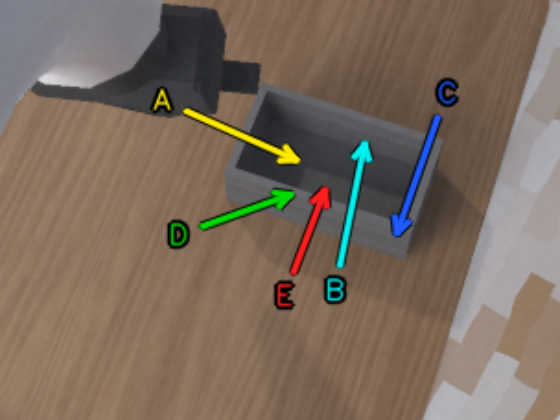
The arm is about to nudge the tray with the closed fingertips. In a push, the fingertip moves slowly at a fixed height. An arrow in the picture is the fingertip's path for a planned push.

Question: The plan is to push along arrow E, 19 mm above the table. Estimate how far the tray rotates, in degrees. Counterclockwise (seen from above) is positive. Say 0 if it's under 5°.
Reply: 0

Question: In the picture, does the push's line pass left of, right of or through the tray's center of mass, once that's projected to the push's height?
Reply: Through it

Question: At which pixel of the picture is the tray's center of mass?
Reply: (333, 173)

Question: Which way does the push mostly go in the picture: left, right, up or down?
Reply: up

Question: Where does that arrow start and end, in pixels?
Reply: From (293, 272) to (325, 190)
